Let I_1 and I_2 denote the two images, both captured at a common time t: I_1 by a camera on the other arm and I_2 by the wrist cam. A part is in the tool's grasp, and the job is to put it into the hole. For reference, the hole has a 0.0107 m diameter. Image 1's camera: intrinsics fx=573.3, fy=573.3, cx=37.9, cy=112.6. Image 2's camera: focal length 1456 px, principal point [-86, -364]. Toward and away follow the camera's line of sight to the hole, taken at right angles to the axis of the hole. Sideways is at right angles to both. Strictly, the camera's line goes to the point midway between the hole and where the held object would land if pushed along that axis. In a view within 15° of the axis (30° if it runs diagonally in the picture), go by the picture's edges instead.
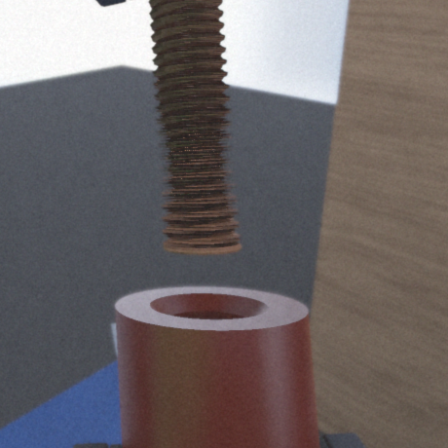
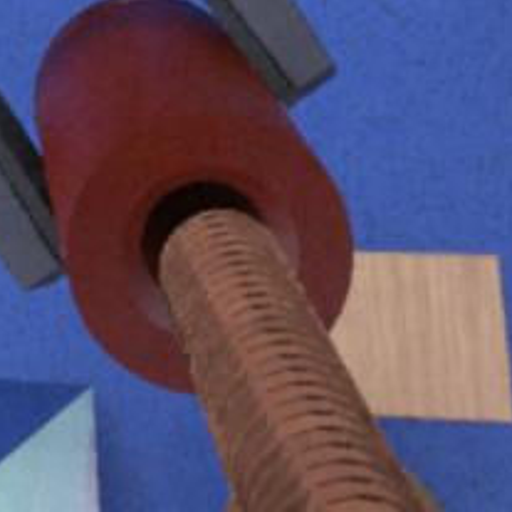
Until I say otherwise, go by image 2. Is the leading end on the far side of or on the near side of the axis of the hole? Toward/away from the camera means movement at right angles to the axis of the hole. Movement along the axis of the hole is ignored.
near side
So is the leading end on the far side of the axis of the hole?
no
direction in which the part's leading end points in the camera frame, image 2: [0.01, -0.02, 1.00]
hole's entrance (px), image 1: [207, 305]
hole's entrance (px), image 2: [209, 254]
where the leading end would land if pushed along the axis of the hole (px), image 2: [203, 229]
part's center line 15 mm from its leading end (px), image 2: [266, 373]
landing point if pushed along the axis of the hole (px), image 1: [205, 309]
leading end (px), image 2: [221, 270]
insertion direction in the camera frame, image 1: [0.04, 0.99, -0.10]
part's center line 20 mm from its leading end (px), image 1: [191, 94]
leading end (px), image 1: [201, 249]
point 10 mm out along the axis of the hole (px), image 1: [202, 226]
